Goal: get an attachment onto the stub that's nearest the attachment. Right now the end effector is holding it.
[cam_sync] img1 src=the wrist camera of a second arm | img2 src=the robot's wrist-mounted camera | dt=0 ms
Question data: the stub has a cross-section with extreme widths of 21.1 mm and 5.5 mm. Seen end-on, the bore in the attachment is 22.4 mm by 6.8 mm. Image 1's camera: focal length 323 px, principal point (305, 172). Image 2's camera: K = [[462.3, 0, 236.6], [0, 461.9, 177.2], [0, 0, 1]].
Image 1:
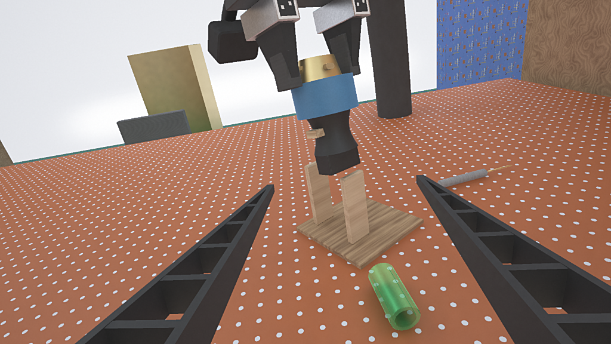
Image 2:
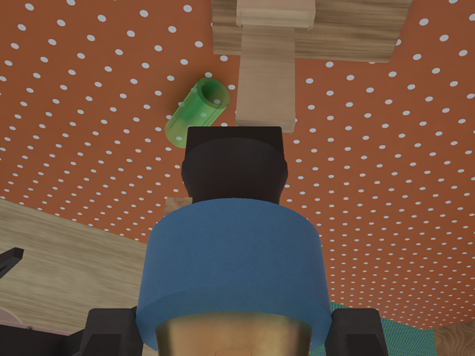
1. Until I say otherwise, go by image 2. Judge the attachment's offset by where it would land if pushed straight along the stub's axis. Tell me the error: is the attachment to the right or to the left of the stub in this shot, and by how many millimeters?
To the left, 10 millimeters

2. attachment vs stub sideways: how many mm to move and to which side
10 mm, right

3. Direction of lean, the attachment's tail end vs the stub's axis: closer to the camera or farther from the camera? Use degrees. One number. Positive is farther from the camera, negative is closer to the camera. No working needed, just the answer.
-11

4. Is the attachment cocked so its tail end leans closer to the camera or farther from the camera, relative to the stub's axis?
closer

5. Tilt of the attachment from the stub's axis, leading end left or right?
left

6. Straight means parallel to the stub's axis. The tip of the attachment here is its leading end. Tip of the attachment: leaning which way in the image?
Left

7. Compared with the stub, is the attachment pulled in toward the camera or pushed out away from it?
Pulled in

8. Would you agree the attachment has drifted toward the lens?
Yes

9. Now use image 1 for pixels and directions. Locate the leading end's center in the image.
(340, 168)

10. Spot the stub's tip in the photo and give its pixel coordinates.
(351, 173)

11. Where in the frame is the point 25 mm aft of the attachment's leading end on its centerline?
(333, 137)

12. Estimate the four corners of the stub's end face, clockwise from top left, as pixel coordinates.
(339, 177), (358, 168), (362, 169), (344, 179)

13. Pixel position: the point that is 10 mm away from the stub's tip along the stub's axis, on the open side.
(350, 162)

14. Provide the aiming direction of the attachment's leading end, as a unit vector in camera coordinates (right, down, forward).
[0.23, 0.95, 0.21]

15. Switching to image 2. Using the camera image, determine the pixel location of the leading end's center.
(234, 143)

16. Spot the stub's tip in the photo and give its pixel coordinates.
(264, 128)

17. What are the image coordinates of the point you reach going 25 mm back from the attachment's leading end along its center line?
(234, 198)

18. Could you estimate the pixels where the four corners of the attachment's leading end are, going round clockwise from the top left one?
(187, 125), (281, 125), (278, 159), (190, 159)

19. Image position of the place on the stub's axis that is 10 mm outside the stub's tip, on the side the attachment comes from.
(263, 151)

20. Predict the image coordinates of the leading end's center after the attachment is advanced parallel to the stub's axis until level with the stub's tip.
(236, 125)

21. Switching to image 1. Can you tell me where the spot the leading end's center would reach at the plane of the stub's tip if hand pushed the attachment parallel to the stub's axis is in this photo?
(341, 178)

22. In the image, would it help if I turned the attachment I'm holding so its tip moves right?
No
